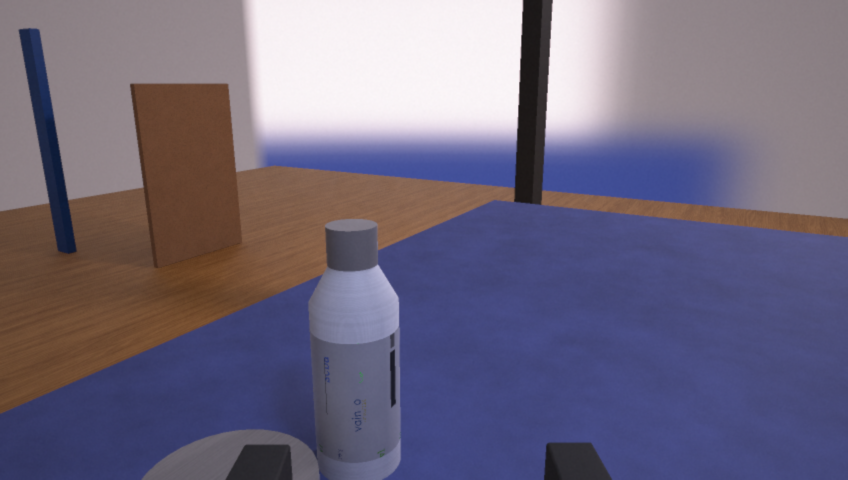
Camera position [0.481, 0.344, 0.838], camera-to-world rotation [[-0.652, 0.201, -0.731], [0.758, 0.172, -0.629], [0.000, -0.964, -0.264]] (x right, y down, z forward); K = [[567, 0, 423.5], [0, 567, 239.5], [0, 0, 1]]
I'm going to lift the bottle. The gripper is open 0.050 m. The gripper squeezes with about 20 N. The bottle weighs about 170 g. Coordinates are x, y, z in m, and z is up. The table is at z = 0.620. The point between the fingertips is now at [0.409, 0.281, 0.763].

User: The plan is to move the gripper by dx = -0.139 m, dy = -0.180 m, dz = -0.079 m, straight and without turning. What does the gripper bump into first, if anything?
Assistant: The bottle

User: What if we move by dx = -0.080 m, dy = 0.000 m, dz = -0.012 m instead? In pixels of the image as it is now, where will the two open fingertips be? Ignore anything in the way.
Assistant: [508, 376] and [671, 375]
